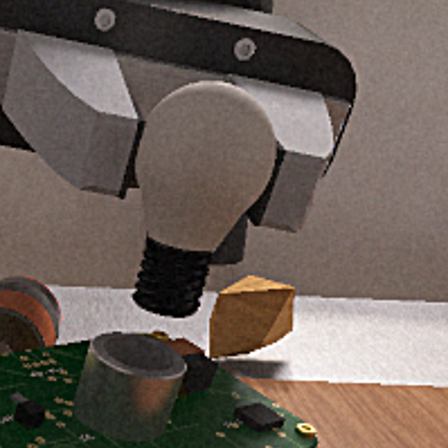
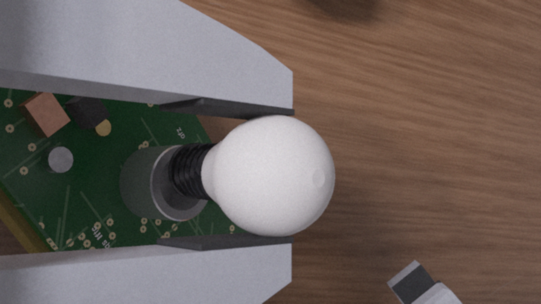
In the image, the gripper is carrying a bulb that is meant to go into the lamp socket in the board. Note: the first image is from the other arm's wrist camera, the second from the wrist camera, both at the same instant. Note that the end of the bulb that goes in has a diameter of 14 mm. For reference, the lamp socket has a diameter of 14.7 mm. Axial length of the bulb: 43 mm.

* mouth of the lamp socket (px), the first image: (138, 353)
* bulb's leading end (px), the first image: (164, 305)
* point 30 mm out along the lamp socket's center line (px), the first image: (184, 211)
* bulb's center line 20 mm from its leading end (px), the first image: (190, 208)
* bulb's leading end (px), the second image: (190, 170)
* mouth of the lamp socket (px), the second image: (183, 182)
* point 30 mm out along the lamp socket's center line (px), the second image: (262, 183)
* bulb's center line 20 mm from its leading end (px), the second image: (242, 173)
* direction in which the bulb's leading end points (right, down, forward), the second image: [-0.69, -0.01, 0.73]
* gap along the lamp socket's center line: 9.3 mm
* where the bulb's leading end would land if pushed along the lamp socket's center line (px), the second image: (168, 170)
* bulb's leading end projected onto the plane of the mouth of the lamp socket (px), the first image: (151, 346)
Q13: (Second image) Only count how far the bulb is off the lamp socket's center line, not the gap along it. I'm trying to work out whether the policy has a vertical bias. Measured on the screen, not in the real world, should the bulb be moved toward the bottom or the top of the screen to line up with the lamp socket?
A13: Bottom
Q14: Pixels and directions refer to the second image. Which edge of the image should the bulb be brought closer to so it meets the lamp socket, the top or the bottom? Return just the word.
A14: bottom
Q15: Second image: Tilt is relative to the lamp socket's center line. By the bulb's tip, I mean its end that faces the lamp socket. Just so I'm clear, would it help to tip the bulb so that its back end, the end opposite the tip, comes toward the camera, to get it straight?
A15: No
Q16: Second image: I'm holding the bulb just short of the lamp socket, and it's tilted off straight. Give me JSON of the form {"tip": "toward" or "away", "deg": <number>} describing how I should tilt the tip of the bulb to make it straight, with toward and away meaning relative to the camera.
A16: {"tip": "toward", "deg": 2}
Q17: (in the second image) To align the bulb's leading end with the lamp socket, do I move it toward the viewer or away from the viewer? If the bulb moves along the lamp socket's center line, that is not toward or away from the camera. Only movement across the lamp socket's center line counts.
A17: away
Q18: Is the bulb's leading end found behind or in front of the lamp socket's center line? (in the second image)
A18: in front
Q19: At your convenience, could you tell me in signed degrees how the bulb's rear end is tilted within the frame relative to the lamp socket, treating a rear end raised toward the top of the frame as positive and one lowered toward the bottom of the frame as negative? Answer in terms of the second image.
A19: -3°
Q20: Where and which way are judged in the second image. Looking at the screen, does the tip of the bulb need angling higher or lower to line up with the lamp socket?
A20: Lower
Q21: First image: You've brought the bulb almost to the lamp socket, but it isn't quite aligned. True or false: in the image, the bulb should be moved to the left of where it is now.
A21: True
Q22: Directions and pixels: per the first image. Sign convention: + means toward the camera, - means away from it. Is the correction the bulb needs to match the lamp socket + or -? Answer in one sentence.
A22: The correction is +.
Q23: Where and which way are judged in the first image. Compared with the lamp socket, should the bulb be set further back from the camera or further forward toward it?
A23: Further forward
